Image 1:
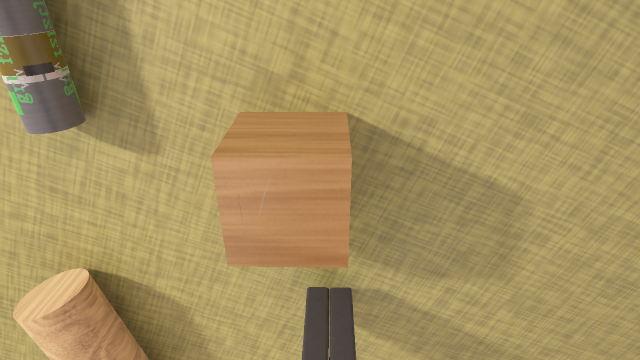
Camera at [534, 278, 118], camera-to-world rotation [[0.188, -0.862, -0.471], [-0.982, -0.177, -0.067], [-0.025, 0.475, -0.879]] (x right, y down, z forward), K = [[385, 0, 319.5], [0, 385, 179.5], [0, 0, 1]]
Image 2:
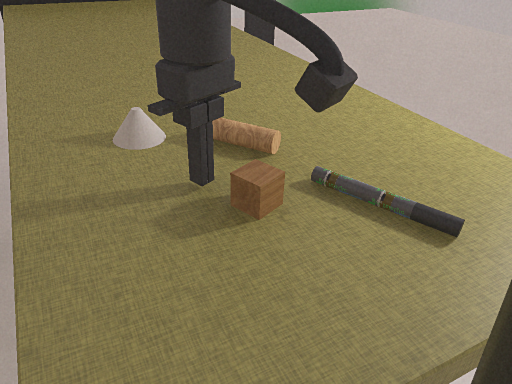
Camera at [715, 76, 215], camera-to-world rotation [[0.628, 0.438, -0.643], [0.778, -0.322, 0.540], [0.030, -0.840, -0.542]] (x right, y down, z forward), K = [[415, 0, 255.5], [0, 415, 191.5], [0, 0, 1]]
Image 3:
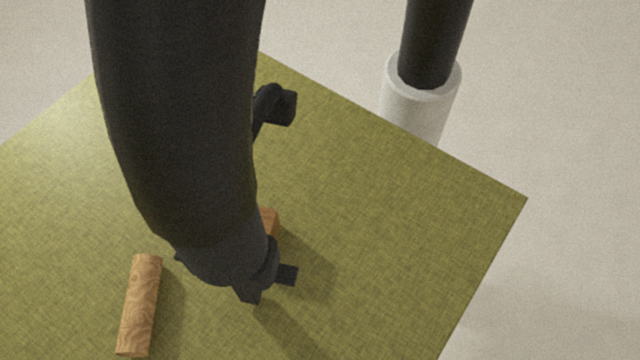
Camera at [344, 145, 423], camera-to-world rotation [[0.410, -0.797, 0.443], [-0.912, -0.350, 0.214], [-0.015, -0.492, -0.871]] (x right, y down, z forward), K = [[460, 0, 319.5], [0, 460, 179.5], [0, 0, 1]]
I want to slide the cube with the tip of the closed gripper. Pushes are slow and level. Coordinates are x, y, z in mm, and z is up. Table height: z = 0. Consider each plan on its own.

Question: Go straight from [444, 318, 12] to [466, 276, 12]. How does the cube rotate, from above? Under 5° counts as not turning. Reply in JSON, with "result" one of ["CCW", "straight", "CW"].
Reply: {"result": "CCW"}

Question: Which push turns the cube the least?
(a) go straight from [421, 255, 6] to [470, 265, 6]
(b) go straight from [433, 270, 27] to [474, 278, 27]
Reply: (b)

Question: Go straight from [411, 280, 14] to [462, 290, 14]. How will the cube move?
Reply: It slides, and turns clockwise by about 15° (seen from above).
